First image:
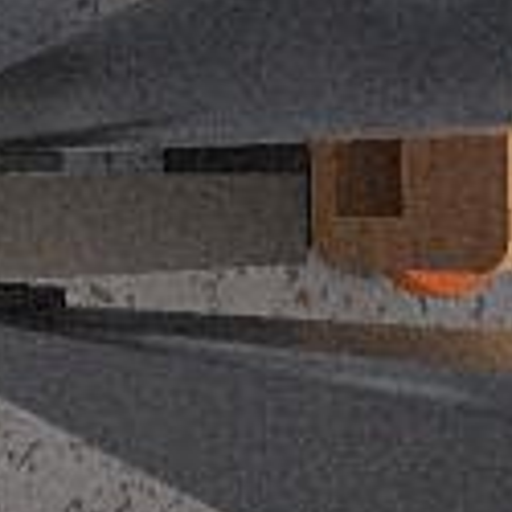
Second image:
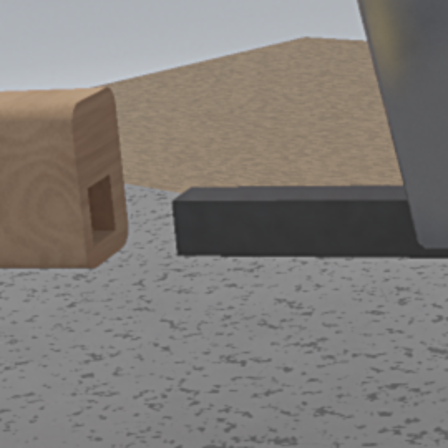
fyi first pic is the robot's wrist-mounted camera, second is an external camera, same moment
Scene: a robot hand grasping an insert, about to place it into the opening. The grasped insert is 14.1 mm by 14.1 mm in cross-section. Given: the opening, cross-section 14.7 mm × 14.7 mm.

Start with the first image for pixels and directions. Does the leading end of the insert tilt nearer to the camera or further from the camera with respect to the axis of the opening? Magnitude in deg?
0 deg
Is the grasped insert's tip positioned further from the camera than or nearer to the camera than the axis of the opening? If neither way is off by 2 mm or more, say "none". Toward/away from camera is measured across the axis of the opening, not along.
Further
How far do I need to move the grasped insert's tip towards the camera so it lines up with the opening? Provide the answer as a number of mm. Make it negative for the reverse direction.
5
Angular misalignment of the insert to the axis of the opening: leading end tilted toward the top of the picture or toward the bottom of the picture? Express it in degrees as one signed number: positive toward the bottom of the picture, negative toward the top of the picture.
1
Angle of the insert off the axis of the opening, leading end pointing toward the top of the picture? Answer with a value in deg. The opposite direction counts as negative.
-1
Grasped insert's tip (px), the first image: (275, 218)
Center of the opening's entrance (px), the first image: (368, 173)
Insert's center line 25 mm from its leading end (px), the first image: (166, 221)
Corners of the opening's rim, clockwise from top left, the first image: (333, 131), (400, 128), (402, 217), (336, 216)
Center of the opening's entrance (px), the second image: (101, 209)
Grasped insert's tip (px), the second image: (184, 221)
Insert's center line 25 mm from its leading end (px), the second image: (279, 221)
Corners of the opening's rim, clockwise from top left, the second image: (87, 188), (109, 173), (115, 230), (93, 246)
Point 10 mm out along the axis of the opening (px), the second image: (139, 209)
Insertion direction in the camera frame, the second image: [-0.93, 0.01, 0.36]
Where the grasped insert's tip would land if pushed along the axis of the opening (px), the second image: (113, 221)
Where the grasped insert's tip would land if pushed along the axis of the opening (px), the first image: (347, 213)
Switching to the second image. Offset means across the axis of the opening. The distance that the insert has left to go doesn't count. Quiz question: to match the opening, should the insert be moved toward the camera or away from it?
Toward it
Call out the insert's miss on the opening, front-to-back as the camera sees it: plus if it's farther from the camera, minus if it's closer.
+8 mm
